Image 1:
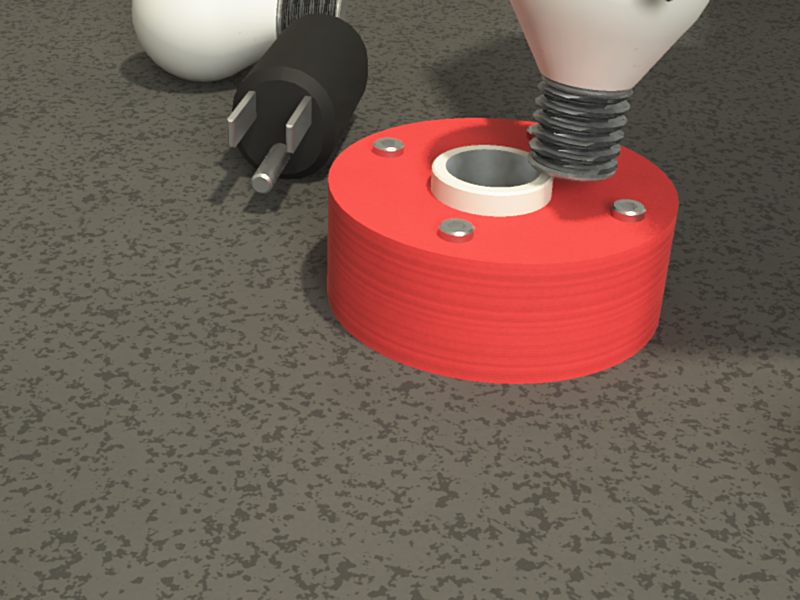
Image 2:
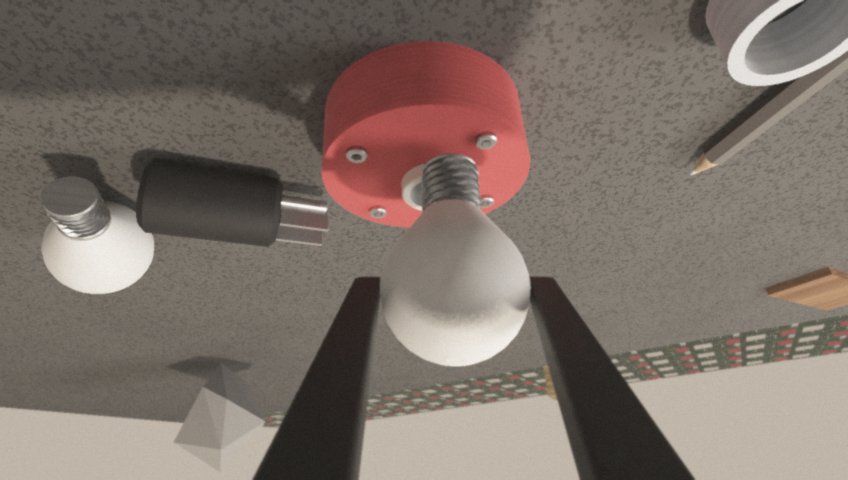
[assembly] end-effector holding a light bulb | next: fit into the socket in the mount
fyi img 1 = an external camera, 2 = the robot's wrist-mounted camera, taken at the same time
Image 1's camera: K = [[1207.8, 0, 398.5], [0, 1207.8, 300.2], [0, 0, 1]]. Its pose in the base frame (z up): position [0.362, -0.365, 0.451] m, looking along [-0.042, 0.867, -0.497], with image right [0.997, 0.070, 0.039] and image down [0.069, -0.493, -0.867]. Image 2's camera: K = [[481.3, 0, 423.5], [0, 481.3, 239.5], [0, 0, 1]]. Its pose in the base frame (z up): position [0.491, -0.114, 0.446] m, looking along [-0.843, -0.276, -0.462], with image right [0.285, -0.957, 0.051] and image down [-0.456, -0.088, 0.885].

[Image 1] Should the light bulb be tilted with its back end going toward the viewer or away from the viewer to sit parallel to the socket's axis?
Toward
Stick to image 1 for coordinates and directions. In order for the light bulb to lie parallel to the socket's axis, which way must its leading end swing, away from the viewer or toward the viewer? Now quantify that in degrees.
4.4 deg away
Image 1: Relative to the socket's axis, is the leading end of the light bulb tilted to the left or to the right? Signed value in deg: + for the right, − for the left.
-3.5
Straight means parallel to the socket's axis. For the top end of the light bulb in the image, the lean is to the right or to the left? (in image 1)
right
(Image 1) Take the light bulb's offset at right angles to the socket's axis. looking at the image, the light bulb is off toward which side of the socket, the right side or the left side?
the right side
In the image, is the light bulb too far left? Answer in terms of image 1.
No
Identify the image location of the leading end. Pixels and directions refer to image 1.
[570, 166]
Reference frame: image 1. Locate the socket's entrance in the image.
[492, 167]
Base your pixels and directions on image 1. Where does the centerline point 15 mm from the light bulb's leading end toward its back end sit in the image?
[585, 87]
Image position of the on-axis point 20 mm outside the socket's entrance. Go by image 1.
[501, 62]
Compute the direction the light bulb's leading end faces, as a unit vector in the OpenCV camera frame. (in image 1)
[-0.11, 0.89, 0.43]
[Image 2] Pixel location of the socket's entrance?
[436, 194]
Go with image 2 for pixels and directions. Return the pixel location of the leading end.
[449, 170]
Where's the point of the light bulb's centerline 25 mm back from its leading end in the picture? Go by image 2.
[452, 242]
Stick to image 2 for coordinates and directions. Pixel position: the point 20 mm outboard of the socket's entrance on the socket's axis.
[441, 250]
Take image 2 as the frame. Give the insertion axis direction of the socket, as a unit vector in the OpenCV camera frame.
[-0.05, -0.89, 0.46]
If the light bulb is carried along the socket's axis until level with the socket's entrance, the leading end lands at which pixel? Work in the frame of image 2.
[449, 168]
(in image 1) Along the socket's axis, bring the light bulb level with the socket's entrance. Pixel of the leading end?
[570, 171]
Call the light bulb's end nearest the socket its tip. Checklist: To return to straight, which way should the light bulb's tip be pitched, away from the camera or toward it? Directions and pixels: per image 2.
The tip should be pitched 5.0° toward the camera.
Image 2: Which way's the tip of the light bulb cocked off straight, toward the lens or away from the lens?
Away
